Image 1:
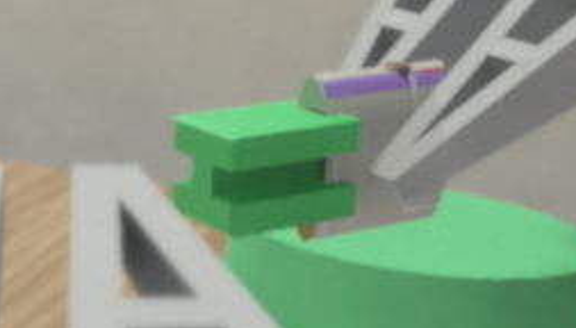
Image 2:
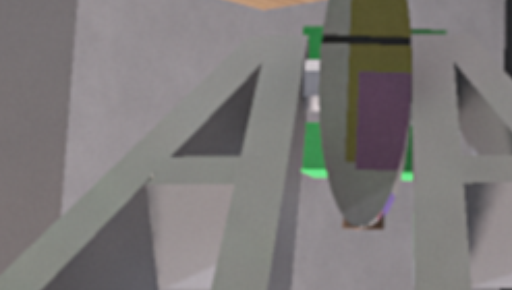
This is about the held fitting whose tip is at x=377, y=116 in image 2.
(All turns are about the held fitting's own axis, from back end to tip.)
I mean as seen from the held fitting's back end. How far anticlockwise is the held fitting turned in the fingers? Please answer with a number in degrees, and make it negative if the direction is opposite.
-2
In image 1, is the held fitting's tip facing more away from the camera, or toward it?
toward
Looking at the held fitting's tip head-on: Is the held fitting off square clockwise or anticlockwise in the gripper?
anticlockwise
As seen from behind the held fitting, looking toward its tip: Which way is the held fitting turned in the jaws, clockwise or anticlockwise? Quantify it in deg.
2° clockwise
